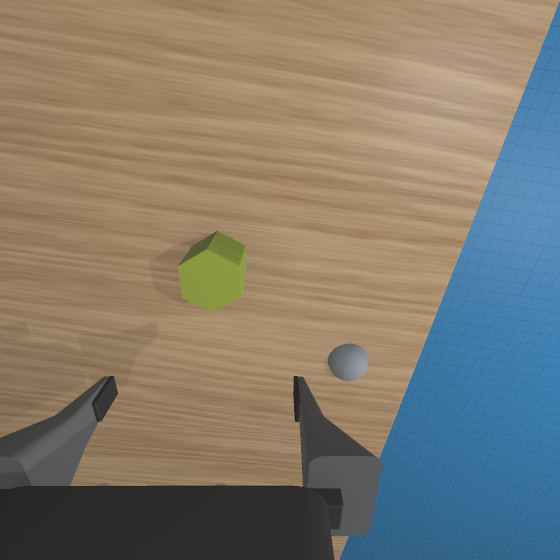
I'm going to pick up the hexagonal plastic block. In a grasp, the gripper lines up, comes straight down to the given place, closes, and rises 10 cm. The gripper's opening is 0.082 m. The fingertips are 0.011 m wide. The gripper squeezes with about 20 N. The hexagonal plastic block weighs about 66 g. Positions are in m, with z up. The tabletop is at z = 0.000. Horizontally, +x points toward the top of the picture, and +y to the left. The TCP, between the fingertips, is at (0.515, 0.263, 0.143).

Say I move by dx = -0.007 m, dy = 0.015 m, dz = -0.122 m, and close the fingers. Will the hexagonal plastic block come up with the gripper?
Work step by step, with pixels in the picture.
Open fingertips: (166, 284) and (268, 285)
Their height above the table: 0.021 m
Way in: clear.
The fingers overlap it by 0.023 m from their tips.
Width at the pads: 0.043 m
Once gripped, the pads press on it head-on.
Weight: about 66 g
Center of mass: (215, 270), 0.014 m horizontally from the middle of where it's gripped
The pads can hold that.
Answer: Yes.
